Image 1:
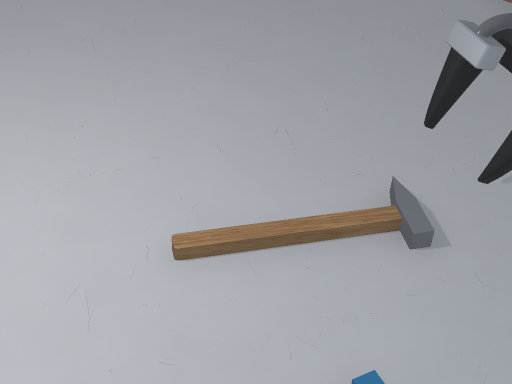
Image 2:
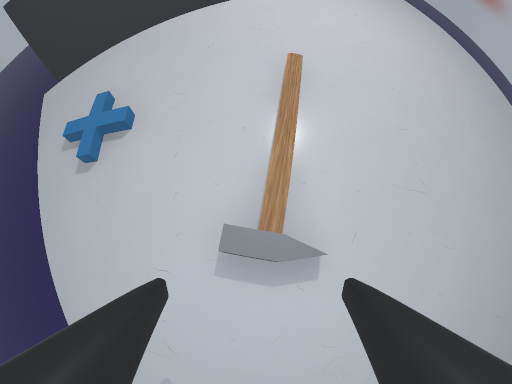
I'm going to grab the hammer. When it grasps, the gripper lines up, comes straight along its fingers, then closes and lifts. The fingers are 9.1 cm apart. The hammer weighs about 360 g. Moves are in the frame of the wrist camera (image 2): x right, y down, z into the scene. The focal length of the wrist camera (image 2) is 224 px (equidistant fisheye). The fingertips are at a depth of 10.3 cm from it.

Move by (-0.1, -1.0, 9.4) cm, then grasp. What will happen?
A finger hits the hammer on the way in.

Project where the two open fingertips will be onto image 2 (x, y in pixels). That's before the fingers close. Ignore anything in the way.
(204, 235) and (304, 235)

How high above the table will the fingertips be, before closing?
0.9 cm

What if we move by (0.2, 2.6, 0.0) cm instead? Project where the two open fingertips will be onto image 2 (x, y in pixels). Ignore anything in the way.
(176, 329) and (340, 328)

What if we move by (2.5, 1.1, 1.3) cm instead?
(219, 299) and (370, 291)

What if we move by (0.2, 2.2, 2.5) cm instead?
(187, 303) and (328, 302)

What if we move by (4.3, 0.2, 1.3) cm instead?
(250, 285) and (395, 273)

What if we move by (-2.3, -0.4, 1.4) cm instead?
(141, 268) and (296, 274)

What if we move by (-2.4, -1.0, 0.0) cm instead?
(126, 266) and (300, 274)

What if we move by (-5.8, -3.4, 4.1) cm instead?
(116, 213) and (236, 216)

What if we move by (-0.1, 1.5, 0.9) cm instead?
(173, 304) and (332, 305)
